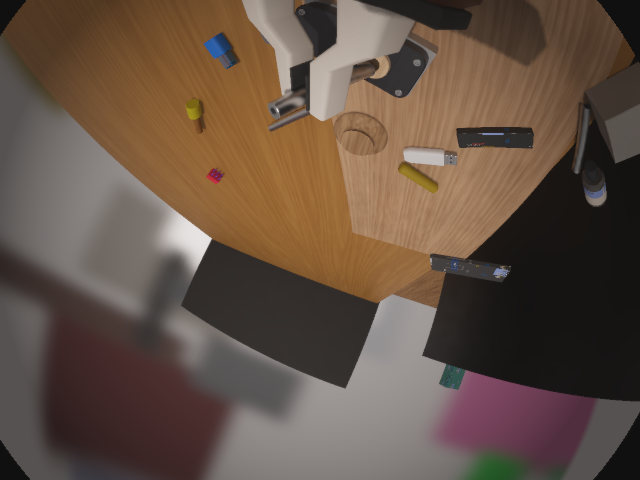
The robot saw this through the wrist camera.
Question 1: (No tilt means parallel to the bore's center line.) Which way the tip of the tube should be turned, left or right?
It should be turned to the left.
